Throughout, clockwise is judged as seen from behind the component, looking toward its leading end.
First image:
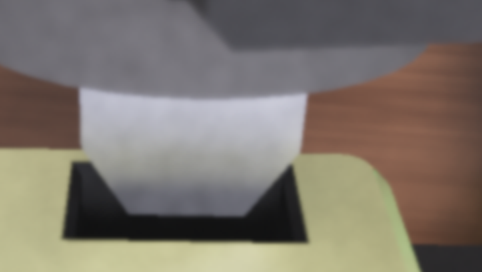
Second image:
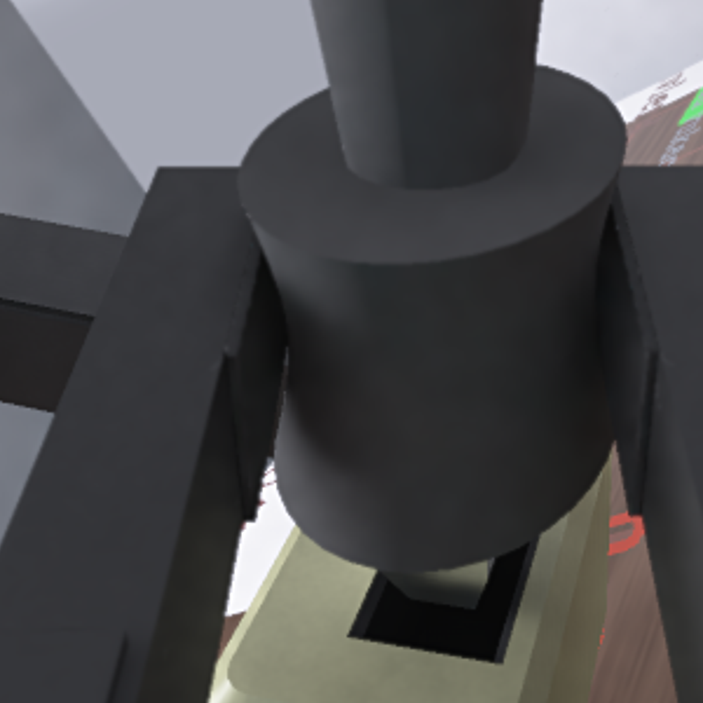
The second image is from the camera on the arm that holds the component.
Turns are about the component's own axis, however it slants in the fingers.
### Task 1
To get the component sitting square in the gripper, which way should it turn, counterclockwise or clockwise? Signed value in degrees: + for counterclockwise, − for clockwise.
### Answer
15.7

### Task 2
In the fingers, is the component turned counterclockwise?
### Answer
No

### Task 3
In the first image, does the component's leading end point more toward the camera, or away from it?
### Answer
Away
